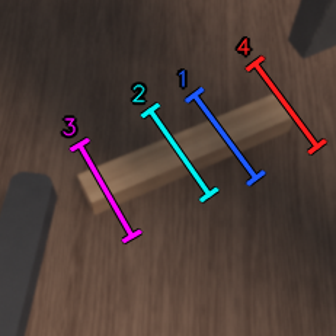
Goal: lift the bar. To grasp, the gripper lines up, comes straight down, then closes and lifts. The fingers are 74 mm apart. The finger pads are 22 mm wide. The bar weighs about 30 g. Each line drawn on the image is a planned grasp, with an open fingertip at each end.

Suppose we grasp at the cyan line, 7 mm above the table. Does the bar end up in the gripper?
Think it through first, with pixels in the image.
Open fingertips: [150, 110] and [209, 194]
Way in: clear.
The fingers overlap it by 9 mm from their tips.
Width at the pads: 22 mm
Once gripped, the pads press on it head-on.
Weight: about 30 g
Center of mass: [188, 151], 5 mm horizontally from the middle of where it's gripped
The pads can hold that.
Answer: Yes.
